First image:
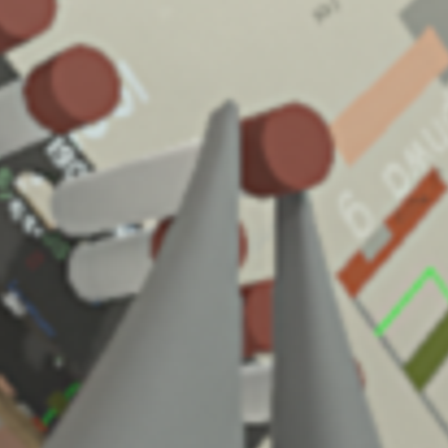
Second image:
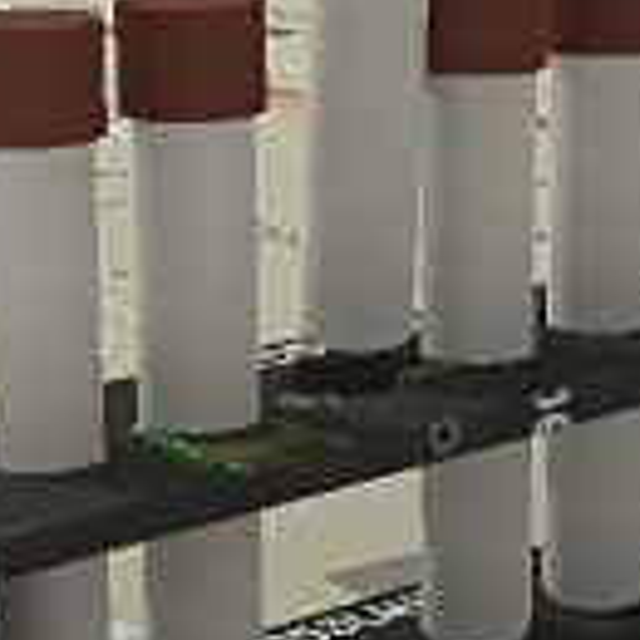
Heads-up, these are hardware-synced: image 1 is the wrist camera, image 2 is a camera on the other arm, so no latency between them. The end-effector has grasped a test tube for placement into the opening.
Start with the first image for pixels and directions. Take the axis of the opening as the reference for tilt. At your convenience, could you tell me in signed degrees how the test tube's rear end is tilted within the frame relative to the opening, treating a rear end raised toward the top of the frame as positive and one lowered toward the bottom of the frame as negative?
-2°
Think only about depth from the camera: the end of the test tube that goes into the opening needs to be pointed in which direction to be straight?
Toward the camera
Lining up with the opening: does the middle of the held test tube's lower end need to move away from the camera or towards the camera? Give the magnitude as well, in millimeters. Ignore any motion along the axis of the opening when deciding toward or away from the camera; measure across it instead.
Towards, 5.5 mm
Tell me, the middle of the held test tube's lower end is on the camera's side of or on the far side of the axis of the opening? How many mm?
Far side, 5.5 mm
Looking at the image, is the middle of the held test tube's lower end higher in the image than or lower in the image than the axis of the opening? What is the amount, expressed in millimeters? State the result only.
Lower, 3.1 mm
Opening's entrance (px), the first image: [40, 202]
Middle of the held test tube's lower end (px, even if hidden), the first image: [73, 207]
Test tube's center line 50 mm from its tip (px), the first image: [215, 169]
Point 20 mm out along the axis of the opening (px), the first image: [91, 185]
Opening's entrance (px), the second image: [343, 378]
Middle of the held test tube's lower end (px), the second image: [355, 336]
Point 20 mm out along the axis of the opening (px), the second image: [341, 187]
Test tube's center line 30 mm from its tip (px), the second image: [366, 53]
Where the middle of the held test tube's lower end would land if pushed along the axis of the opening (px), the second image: [355, 362]
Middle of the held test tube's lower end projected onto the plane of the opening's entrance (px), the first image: [66, 209]
